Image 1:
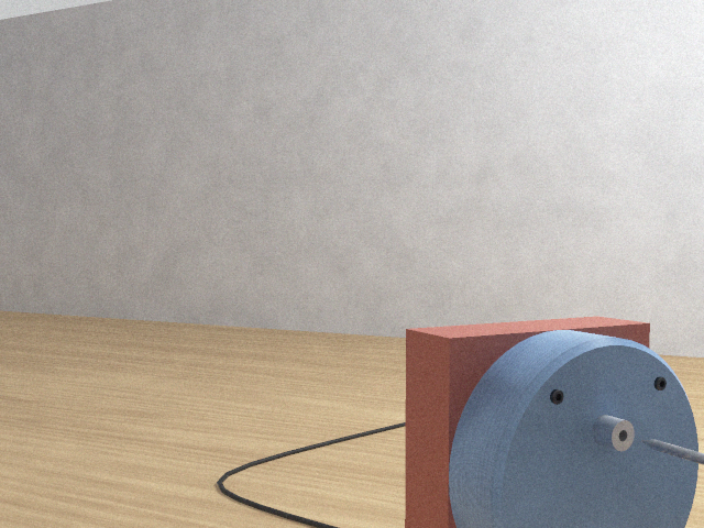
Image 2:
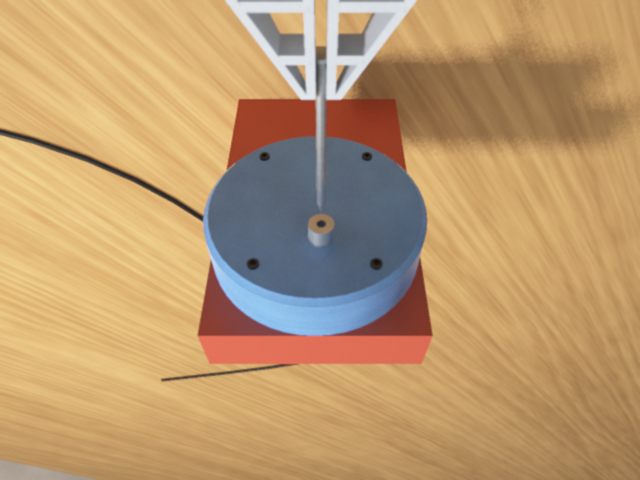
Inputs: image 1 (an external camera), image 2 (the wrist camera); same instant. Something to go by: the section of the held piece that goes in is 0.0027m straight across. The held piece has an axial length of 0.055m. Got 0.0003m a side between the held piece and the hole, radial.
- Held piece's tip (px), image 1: (642, 440)
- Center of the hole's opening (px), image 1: (623, 435)
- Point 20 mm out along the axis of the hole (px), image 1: (684, 454)
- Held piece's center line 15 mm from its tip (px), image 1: (689, 455)
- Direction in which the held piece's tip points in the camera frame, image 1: [-0.46, -0.03, 0.89]
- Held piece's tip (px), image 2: (321, 211)
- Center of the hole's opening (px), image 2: (321, 223)
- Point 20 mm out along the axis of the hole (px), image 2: (321, 180)
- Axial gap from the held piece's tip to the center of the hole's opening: 6.5 mm
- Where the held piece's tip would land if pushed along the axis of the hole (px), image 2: (321, 224)
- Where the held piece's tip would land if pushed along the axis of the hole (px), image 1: (623, 435)
